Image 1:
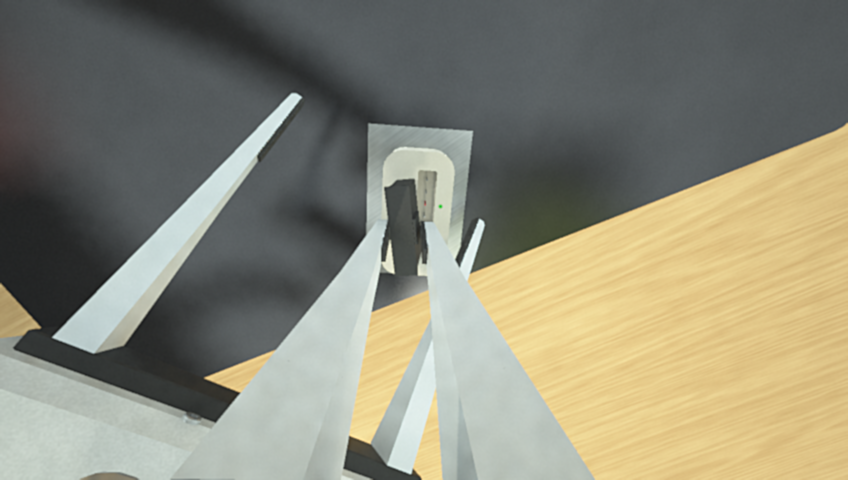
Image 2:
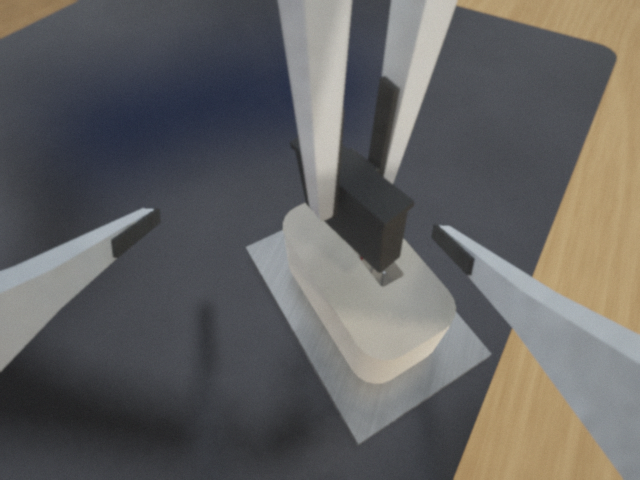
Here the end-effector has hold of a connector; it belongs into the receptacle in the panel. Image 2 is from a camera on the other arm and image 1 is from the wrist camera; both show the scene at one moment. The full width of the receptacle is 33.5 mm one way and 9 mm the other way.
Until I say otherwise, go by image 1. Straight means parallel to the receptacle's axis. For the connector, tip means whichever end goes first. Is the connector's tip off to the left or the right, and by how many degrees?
The right, 5°

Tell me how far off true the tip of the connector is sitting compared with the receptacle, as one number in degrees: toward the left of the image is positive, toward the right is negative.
-5°

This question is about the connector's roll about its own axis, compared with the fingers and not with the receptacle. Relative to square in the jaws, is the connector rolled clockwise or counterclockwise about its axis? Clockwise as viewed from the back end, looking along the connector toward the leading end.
counterclockwise

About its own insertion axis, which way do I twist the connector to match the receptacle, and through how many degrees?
Clockwise, through 9 degrees.

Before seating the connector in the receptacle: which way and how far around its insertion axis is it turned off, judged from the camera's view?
counterclockwise 9°

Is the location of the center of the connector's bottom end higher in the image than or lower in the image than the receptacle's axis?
lower

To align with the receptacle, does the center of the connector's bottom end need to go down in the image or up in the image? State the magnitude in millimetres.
up, 1.4 mm
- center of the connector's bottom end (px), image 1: (409, 216)
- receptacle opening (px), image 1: (425, 205)
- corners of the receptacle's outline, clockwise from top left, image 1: (418, 169), (437, 171), (432, 238), (414, 237)
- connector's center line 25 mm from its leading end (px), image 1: (401, 232)
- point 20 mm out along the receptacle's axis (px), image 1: (426, 215)
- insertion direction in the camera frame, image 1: [-0.02, -0.31, 0.95]
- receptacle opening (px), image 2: (363, 243)
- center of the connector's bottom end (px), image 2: (350, 228)
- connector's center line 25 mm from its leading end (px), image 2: (347, 171)
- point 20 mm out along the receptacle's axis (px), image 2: (369, 205)
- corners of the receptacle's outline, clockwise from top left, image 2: (326, 214), (348, 204), (405, 275), (381, 288)
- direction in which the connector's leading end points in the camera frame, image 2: [0.09, 0.53, 0.85]
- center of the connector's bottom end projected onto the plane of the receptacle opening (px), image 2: (347, 257)
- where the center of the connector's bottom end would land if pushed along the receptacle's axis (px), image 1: (409, 208)

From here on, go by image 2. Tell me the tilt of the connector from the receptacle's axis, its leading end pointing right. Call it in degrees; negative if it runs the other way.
4

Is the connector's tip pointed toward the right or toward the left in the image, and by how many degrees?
Toward the right, 4°
